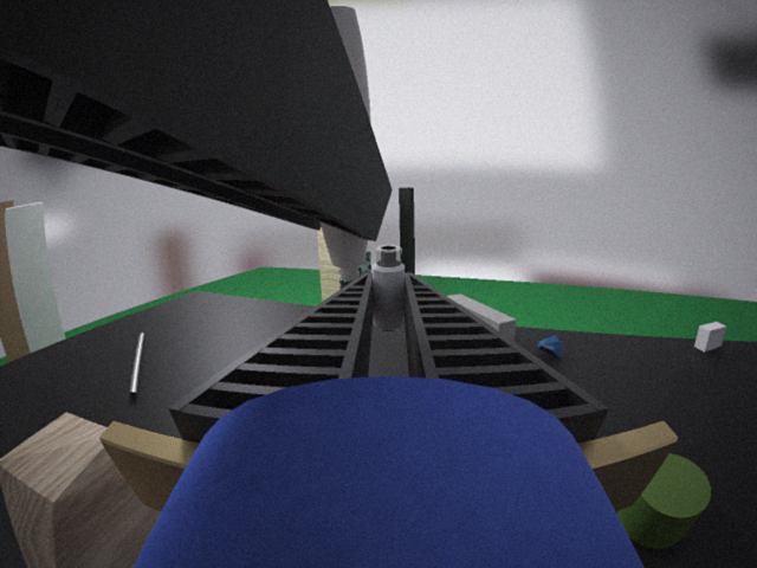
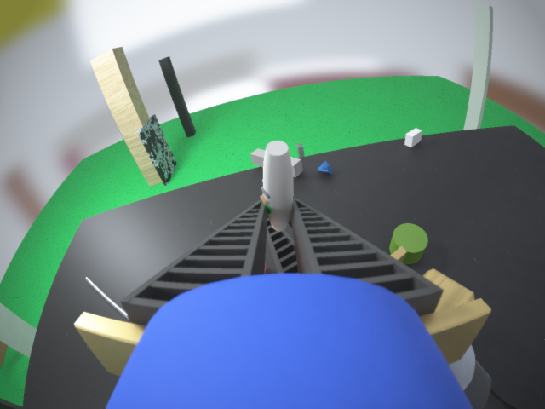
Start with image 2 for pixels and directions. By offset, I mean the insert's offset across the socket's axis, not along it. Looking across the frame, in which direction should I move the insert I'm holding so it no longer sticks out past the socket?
To the left.
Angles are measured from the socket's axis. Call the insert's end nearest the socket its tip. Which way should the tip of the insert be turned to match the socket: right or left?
Right
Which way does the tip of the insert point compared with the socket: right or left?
Left
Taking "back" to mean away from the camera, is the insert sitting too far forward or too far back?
too far forward
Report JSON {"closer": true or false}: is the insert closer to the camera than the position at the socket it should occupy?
{"closer": true}
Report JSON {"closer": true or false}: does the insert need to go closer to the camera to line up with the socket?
{"closer": false}
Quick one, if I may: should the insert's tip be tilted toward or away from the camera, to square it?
Toward
